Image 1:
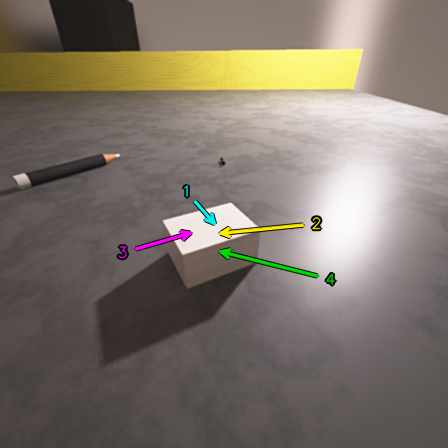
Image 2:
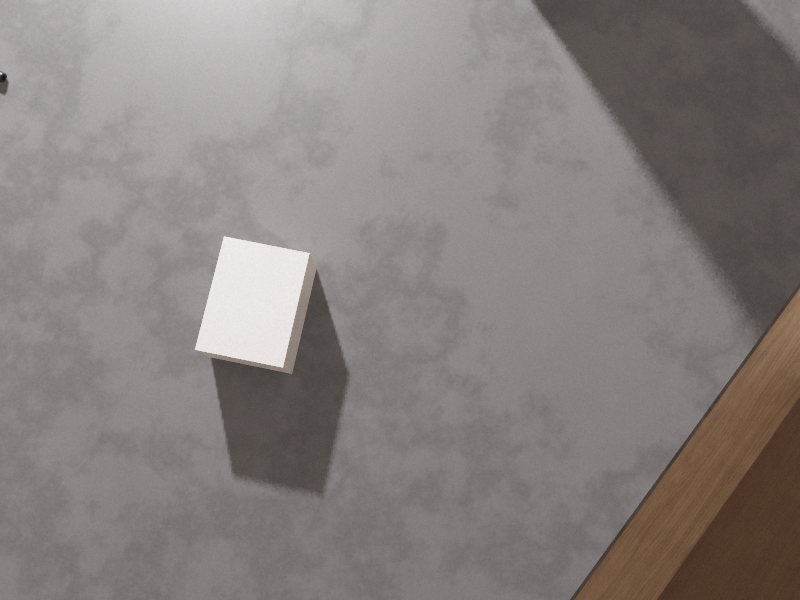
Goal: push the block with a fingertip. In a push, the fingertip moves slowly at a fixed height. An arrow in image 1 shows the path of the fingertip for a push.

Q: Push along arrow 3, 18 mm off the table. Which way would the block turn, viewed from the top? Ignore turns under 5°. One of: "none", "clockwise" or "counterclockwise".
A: clockwise
